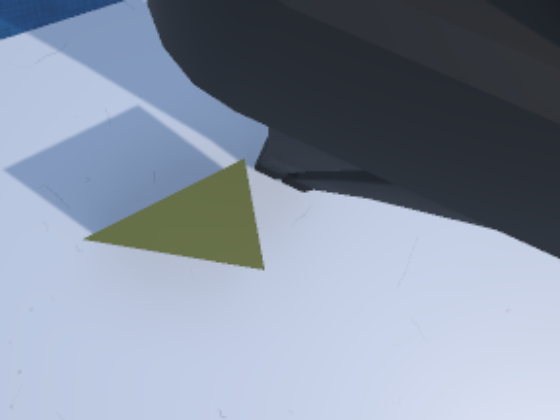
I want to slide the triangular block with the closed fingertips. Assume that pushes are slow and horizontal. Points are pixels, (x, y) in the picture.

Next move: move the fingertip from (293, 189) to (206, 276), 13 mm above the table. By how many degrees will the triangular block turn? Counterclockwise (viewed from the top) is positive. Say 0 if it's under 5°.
-34
